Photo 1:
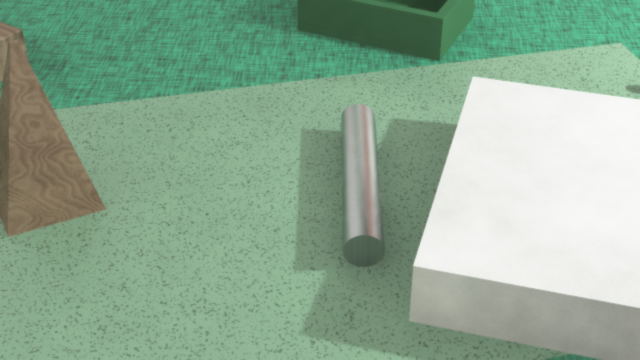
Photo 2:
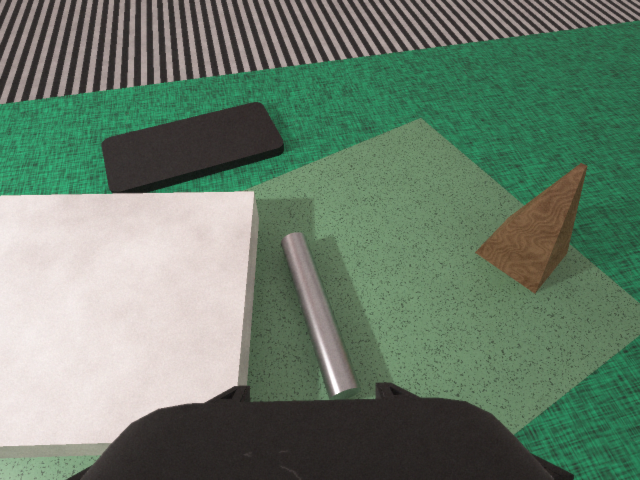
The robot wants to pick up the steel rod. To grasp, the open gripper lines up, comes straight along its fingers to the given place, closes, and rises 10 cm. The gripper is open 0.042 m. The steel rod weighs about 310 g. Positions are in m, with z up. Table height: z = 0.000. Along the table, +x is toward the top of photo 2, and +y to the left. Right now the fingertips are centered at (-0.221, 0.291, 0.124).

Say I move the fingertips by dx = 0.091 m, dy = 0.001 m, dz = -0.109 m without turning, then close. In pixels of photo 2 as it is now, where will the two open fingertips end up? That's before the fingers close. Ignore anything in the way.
(282, 305) and (344, 304)

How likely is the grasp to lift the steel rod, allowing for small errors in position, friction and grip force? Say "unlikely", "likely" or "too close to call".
likely

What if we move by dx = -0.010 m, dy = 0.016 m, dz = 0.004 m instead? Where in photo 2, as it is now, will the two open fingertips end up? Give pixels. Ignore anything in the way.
(193, 428) and (327, 425)

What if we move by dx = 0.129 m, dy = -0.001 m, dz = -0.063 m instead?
(284, 218) and (349, 217)

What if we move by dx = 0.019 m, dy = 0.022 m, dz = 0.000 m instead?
(193, 344) and (309, 341)

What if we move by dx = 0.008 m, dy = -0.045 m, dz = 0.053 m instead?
(411, 306) and (581, 303)
